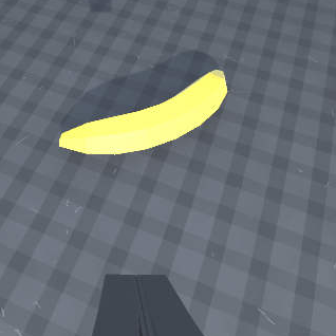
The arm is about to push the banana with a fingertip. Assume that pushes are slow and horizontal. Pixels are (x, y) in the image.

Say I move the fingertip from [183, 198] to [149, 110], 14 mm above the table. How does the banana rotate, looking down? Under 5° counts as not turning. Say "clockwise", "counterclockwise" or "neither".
clockwise
